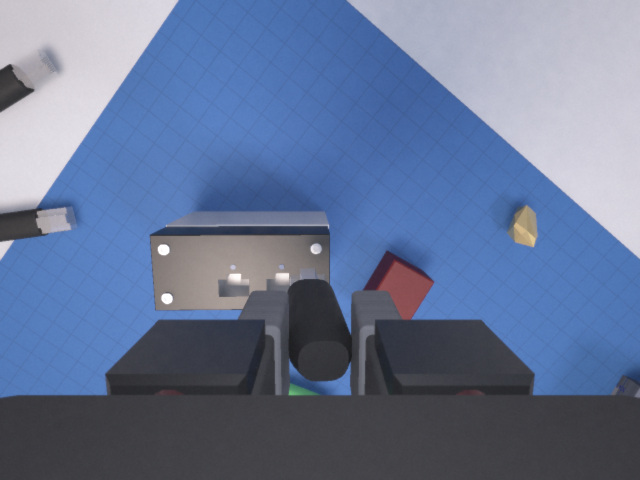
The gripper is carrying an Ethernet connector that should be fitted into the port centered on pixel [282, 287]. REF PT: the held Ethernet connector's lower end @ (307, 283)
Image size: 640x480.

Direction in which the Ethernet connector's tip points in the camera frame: [-0.09, -0.19, 0.98]
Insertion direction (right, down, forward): [-0.03, -0.19, 0.98]
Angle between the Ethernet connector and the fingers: 5°
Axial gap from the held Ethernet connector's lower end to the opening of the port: 22.7 mm
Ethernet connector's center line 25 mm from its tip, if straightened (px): (307, 309)
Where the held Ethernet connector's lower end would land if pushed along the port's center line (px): (307, 267)

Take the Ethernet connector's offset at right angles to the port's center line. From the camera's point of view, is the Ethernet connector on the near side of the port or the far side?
The near side.

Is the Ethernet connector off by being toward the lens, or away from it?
Toward the lens, 9.3 mm.

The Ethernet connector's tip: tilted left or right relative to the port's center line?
Left
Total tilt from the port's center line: 3°
